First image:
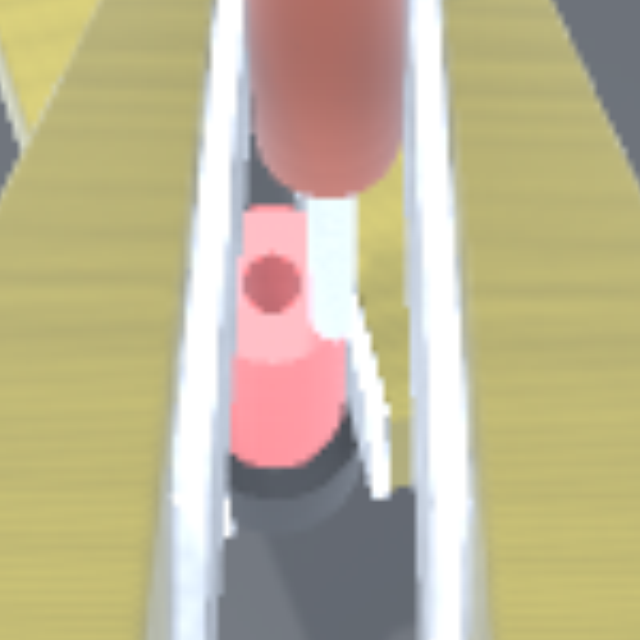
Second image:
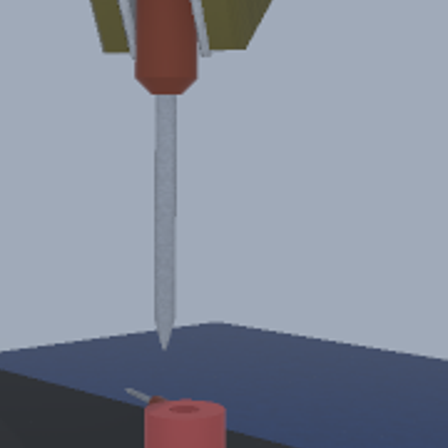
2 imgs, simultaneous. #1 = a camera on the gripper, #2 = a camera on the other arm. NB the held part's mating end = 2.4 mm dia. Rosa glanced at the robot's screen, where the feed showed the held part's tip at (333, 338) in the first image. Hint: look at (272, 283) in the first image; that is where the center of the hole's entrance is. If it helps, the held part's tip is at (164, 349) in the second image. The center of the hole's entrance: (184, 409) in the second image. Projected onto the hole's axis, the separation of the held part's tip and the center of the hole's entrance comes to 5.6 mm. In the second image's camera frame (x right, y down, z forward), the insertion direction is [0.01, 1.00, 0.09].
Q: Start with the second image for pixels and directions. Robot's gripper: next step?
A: Shift the held part 2 mm right and 5 mm toward the camera. Then push it straight in.
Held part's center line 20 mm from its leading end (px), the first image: (330, 207)
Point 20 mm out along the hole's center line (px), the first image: (269, 156)
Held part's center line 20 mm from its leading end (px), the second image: (165, 174)
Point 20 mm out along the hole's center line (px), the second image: (183, 227)
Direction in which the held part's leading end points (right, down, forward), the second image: [-0.01, 0.99, 0.10]
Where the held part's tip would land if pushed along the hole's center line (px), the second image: (164, 398)
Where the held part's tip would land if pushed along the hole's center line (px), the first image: (332, 369)
